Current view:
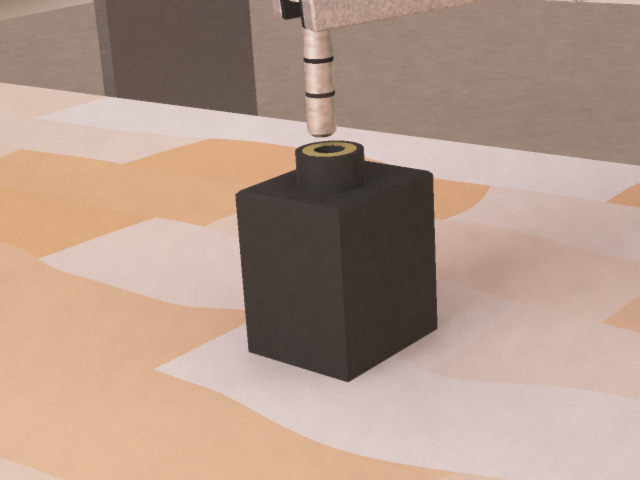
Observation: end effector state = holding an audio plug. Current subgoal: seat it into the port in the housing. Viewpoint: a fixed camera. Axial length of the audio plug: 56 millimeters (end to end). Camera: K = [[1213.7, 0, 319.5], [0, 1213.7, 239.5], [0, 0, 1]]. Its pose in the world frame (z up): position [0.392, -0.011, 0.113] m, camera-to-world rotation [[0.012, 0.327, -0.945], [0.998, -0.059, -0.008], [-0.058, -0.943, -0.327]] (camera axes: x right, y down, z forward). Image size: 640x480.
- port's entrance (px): (329, 149)
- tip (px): (322, 134)
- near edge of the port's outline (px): (329, 153)
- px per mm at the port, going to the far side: 1.2
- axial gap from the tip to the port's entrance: 2 mm
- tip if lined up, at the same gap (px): (328, 139)
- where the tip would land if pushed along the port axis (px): (322, 144)
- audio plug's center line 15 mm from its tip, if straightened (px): (318, 66)
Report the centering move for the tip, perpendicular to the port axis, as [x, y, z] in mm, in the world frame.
[4.5, 1.4, 0.0]
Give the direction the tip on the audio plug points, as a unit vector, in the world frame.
[-0.04, -0.01, -1.00]
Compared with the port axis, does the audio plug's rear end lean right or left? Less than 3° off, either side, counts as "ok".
ok
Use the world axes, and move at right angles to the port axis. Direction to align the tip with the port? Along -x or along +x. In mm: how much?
4 mm +x
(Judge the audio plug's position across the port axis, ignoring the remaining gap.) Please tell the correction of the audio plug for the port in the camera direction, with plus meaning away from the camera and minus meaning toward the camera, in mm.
-4 mm
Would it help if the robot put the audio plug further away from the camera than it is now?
No
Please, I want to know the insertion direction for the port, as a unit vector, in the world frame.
[0.00, 0.00, -1.00]
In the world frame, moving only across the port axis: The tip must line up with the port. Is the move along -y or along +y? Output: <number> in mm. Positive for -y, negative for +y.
-1
